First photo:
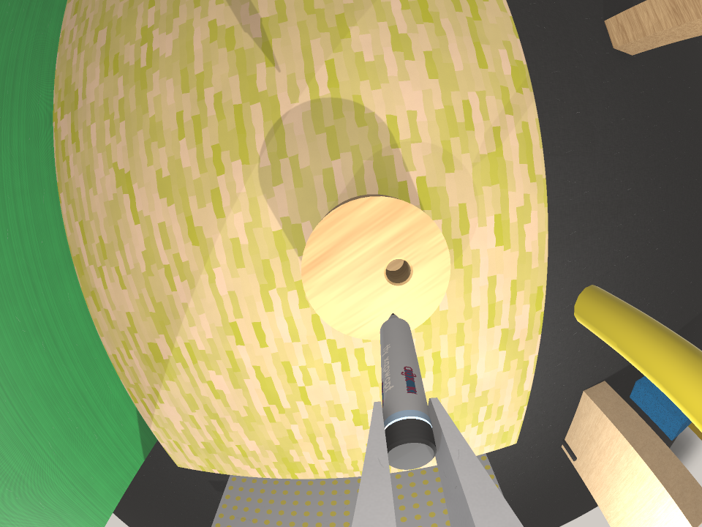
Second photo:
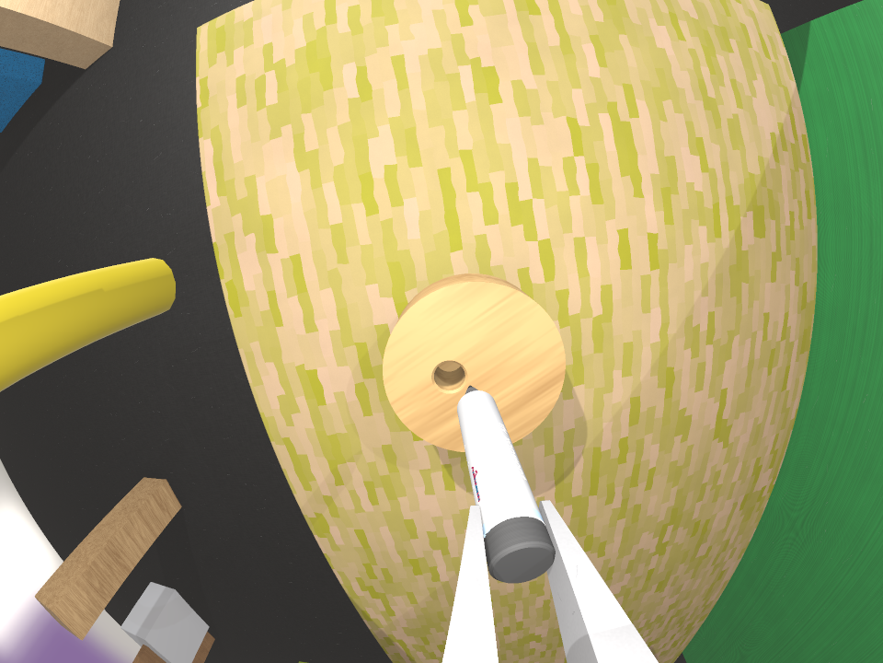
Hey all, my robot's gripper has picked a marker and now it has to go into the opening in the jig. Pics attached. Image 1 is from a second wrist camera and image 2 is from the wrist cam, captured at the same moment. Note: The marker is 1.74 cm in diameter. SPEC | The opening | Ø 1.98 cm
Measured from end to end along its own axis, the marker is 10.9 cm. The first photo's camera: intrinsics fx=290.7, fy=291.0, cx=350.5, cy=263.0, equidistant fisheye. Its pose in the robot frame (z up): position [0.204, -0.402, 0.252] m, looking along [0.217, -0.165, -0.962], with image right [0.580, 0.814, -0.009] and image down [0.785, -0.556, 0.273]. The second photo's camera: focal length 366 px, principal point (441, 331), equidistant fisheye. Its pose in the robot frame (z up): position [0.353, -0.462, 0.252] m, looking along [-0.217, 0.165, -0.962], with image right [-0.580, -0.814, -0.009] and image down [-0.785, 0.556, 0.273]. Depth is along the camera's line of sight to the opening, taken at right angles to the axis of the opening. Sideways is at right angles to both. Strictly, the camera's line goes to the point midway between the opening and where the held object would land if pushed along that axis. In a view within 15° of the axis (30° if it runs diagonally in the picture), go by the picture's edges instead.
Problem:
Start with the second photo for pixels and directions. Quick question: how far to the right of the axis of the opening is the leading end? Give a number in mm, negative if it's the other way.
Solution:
11

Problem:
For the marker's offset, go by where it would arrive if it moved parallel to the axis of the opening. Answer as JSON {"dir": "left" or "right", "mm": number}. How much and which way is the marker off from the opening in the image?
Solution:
{"dir": "right", "mm": 11}

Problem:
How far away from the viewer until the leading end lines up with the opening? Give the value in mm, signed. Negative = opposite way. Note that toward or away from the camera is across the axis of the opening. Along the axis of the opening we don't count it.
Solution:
13

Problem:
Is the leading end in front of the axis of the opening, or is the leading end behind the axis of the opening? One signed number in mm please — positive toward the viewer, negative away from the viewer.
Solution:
13

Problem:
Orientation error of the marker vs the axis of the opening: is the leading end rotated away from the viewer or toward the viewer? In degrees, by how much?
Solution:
Toward, 0.7°

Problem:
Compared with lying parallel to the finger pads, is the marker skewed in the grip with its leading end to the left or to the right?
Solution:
Left

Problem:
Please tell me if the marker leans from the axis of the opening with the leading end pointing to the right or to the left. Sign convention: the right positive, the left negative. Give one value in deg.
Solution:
-3.6

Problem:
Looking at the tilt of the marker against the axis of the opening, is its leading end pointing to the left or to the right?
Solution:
Left
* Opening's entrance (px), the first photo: (398, 271)
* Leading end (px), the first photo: (392, 314)
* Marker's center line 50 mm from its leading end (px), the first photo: (398, 358)
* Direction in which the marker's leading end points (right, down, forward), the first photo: [0.07, -0.27, 0.96]
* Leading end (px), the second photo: (470, 387)
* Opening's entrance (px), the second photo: (449, 377)
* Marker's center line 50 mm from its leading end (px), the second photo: (486, 442)
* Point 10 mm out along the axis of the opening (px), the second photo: (449, 383)
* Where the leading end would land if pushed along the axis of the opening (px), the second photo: (465, 356)
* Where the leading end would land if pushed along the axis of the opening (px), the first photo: (385, 289)

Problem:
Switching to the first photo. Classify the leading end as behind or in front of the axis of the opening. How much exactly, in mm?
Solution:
Behind, 9 mm

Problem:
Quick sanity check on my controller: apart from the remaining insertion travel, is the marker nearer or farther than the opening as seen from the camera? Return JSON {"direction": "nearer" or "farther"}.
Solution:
{"direction": "farther"}
